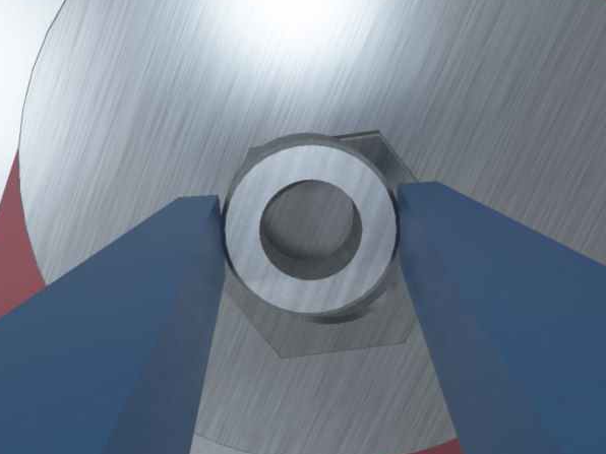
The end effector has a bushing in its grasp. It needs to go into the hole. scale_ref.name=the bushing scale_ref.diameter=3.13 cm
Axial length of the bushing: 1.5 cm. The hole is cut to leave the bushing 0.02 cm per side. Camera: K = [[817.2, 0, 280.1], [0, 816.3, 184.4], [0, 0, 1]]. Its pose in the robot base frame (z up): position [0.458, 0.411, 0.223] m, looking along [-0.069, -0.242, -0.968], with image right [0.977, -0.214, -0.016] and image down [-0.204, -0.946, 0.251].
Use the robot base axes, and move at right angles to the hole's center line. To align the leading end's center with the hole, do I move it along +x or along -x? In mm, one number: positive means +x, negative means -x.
+2.2

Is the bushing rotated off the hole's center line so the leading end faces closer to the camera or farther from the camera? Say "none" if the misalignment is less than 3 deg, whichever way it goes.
Farther

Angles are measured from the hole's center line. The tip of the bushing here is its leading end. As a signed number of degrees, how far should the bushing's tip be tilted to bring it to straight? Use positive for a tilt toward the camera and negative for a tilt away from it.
+5.8°

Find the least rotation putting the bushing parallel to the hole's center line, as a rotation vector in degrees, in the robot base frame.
[5, -3, 0]

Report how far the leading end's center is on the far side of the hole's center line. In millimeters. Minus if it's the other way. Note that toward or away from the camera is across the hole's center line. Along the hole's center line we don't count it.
-13.8

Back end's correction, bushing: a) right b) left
b

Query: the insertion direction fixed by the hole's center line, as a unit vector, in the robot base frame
[0.00, 0.00, -1.00]

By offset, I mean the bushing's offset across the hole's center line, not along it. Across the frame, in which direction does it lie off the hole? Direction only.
left

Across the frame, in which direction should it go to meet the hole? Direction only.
right

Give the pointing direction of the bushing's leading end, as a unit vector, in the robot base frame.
[-0.06, -0.10, -0.99]
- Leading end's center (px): (306, 214)
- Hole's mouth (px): (329, 250)
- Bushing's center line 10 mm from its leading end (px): (309, 225)
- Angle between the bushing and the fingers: 6.2 deg
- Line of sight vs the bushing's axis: 11.0 deg
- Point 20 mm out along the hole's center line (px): (333, 285)
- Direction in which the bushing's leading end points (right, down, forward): [-0.02, -0.15, 0.99]
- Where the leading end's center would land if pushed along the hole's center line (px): (305, 190)
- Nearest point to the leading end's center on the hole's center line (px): (332, 281)
